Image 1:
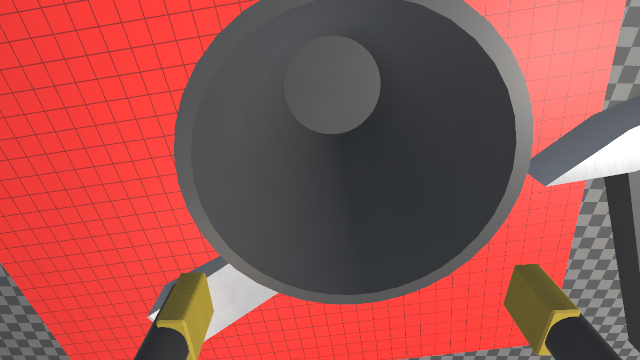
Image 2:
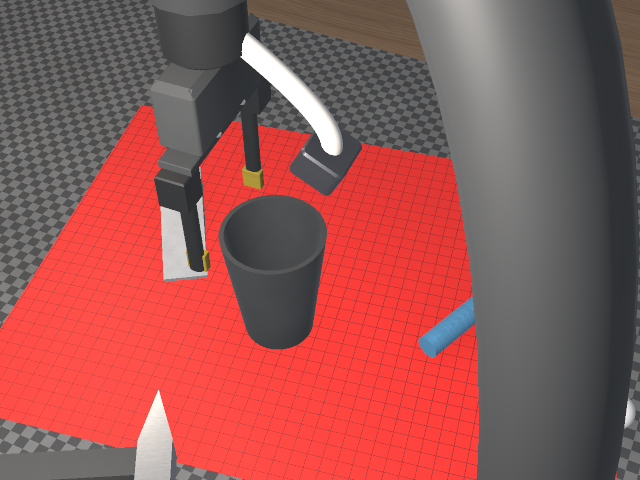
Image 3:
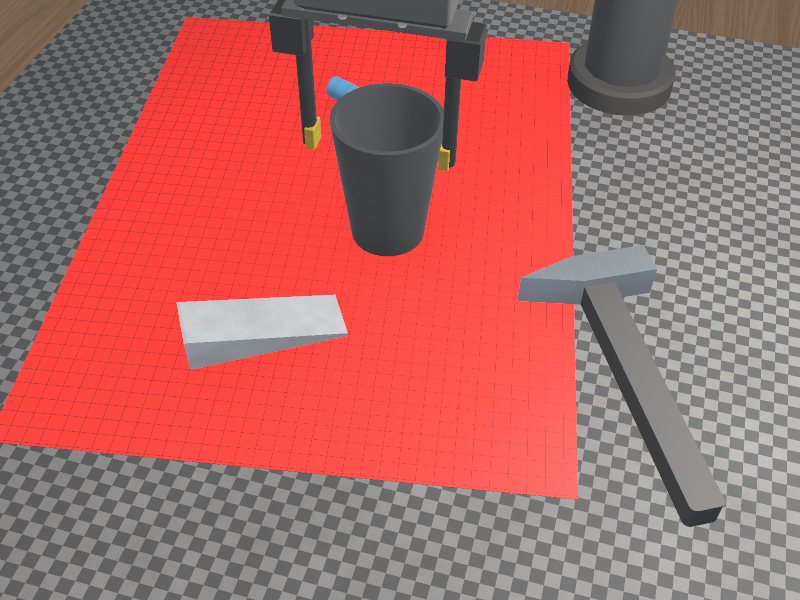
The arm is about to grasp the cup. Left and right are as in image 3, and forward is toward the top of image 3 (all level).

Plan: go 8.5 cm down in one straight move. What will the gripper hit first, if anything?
The cup
